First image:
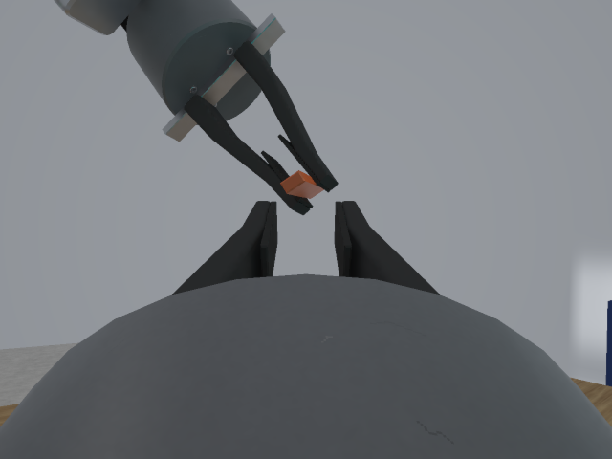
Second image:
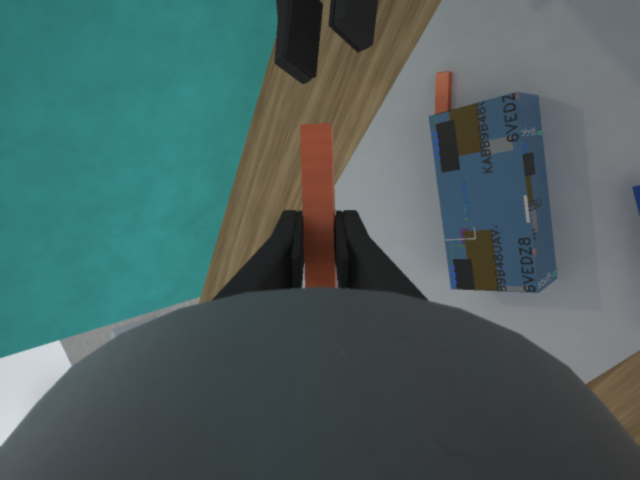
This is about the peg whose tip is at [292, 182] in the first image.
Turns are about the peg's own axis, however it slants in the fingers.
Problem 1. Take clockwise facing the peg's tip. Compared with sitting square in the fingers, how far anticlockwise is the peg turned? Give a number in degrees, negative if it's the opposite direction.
-9
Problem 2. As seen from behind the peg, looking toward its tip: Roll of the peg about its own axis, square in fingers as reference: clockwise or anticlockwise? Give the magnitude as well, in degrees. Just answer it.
anticlockwise, 9 degrees
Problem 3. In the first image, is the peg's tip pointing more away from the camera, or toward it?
toward
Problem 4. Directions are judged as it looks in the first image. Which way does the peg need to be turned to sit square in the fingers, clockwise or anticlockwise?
anticlockwise
